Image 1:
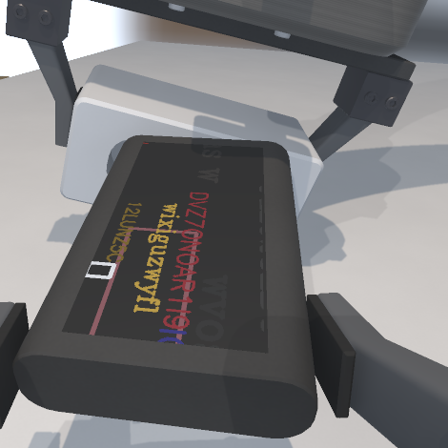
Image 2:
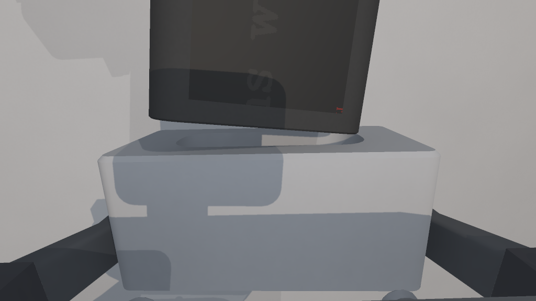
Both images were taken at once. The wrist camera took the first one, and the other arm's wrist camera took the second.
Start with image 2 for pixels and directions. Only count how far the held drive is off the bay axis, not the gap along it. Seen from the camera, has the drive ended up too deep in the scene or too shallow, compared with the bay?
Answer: Too shallow
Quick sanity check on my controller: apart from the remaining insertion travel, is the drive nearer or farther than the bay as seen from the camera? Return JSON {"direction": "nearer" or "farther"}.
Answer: {"direction": "nearer"}
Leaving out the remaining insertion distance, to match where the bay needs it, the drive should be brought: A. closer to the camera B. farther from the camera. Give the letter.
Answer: B
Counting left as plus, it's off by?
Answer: 2.3 mm
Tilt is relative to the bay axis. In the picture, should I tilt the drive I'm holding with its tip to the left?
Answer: No
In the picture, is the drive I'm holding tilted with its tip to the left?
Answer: Yes
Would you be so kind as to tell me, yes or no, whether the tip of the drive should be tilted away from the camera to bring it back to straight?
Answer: Yes
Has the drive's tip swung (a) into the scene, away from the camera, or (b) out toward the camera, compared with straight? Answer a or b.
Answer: b
